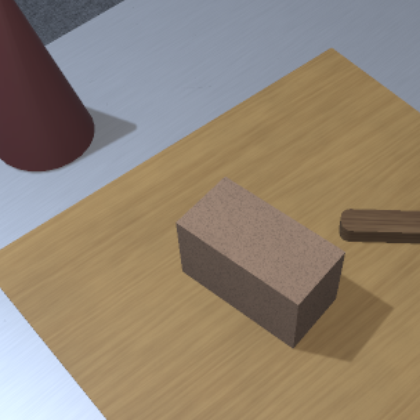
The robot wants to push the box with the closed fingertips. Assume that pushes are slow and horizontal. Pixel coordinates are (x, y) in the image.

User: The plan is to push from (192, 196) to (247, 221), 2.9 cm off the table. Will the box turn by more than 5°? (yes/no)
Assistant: yes
